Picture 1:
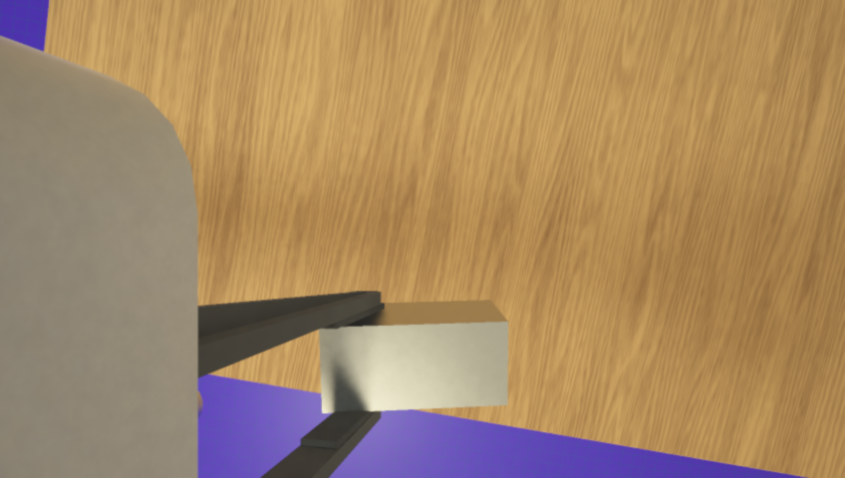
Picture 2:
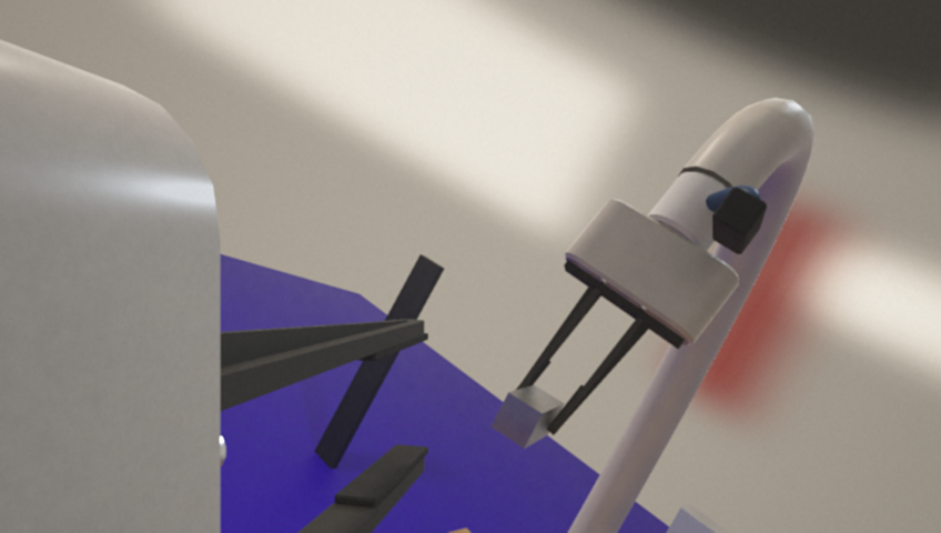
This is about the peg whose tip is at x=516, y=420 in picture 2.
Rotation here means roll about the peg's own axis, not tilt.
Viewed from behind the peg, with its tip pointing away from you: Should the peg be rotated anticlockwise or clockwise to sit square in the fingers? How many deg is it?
Anticlockwise, 8°

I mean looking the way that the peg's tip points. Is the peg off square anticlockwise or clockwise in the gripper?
Clockwise

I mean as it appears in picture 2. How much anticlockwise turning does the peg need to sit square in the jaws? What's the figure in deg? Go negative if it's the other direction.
-8
